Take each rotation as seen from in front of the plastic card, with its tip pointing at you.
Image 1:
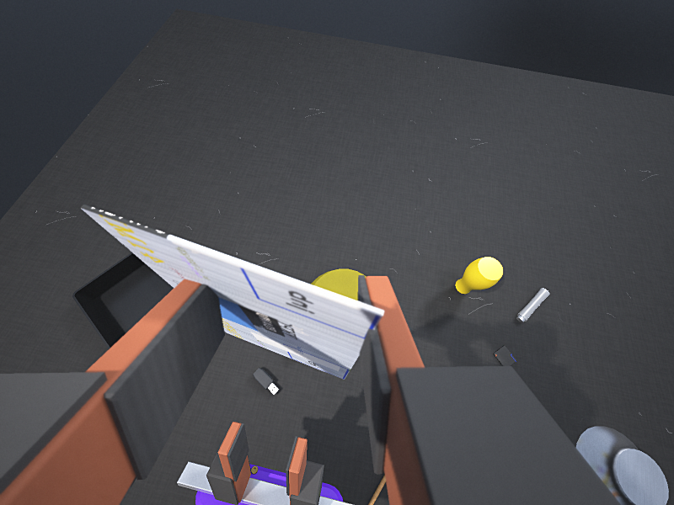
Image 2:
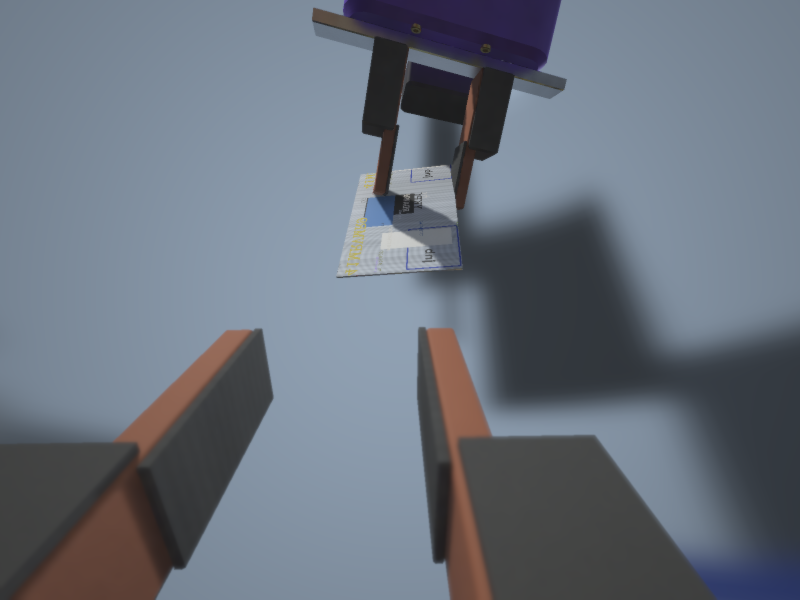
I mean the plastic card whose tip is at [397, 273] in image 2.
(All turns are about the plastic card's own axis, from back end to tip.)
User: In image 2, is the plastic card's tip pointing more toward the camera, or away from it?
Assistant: Toward
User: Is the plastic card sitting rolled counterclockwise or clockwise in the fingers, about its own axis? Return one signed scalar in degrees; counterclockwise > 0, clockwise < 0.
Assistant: +21
